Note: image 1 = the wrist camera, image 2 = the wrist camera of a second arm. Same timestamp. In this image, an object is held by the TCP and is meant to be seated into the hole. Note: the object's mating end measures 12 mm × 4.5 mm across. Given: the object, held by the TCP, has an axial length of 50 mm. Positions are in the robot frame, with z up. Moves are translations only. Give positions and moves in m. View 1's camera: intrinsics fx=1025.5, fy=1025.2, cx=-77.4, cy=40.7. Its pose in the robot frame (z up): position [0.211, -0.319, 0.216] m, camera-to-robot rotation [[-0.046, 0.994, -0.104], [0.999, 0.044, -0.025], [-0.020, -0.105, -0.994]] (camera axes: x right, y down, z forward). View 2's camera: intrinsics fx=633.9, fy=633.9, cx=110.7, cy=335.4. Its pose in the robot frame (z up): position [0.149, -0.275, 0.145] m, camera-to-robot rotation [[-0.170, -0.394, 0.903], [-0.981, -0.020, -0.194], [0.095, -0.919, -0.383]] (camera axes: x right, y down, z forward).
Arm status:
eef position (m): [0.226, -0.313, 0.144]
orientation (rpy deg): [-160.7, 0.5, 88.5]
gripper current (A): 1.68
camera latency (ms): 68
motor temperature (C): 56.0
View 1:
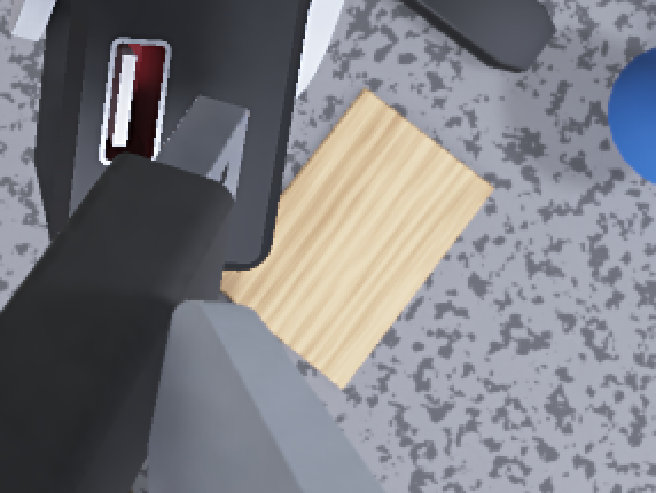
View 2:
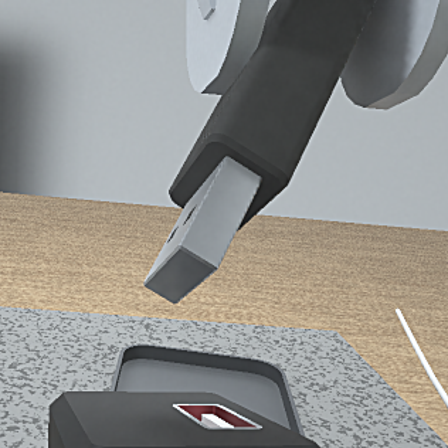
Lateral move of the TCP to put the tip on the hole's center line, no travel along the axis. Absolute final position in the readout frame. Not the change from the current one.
[0.226, -0.318, 0.144]
